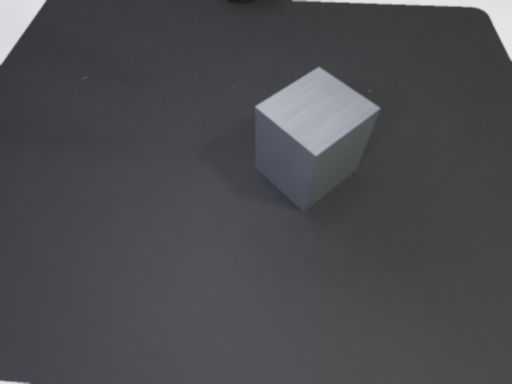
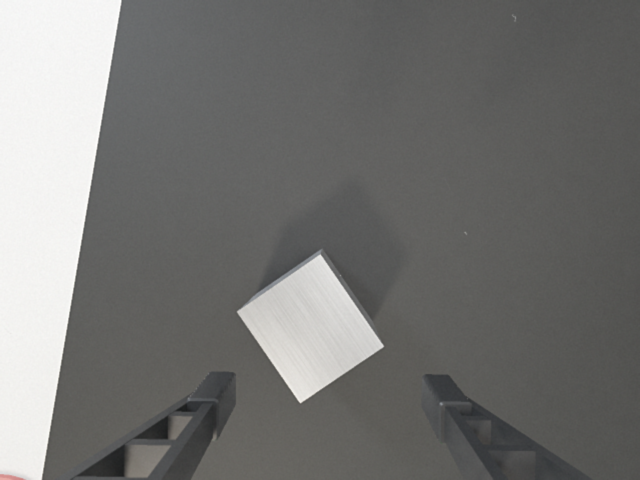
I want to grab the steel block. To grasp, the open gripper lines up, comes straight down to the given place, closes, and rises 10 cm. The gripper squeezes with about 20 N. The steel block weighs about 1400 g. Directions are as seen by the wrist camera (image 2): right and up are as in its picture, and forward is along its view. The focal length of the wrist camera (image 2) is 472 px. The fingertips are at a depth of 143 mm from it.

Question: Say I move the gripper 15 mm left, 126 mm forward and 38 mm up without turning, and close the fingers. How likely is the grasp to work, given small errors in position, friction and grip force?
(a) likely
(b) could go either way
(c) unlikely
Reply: c

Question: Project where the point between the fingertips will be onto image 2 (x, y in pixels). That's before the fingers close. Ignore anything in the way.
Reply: (297, 252)

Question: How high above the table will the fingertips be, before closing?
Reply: 34 mm

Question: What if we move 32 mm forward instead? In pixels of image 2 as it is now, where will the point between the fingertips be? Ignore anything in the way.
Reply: (326, 363)

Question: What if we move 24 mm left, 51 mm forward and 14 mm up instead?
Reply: (266, 317)

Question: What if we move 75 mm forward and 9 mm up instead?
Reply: (325, 318)

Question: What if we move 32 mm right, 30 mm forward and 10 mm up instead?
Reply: (415, 335)
